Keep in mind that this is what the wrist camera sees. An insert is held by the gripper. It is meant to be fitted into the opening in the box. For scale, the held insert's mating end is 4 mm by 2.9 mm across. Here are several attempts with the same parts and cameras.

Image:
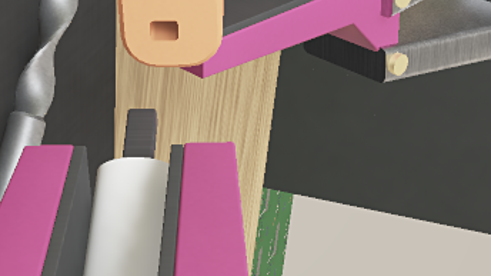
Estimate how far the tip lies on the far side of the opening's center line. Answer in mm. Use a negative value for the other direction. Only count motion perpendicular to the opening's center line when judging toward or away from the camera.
1
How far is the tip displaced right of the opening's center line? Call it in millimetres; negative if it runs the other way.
-1
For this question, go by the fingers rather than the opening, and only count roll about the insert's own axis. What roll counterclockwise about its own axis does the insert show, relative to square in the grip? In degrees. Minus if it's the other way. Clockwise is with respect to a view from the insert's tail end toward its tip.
0
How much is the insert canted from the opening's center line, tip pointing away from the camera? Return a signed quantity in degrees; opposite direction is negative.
-17
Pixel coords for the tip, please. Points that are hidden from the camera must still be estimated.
(142, 115)
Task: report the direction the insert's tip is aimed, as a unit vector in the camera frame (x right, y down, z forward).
[0.04, -0.72, 0.70]

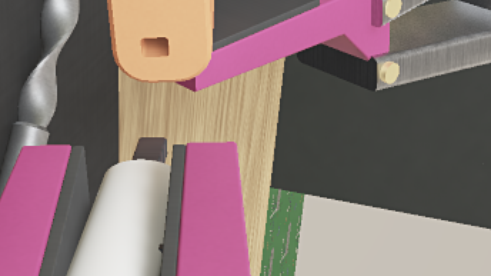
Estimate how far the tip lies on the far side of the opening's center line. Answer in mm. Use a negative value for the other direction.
2
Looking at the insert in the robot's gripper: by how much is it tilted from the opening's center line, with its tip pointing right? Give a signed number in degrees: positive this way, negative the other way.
4
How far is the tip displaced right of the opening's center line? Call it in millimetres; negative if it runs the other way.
2
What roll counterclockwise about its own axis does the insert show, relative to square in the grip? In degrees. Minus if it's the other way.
0
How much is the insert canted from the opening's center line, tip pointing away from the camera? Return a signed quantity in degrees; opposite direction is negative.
4
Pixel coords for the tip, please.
(153, 146)
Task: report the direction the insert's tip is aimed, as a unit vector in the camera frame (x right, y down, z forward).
[0.10, -0.40, 0.91]

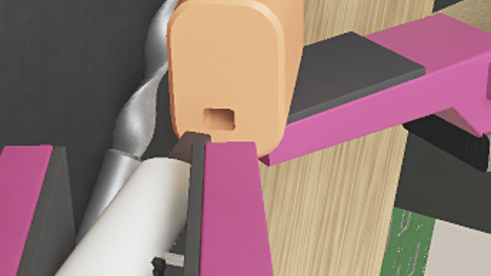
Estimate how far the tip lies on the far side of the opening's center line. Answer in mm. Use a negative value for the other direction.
3
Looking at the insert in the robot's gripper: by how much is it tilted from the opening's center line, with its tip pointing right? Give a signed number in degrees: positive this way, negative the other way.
8
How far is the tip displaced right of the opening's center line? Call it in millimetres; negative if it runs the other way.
-2
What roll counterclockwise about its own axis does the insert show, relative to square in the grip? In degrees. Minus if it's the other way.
-2
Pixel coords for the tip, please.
(198, 141)
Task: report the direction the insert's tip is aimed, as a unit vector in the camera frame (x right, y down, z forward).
[0.33, -0.46, 0.83]
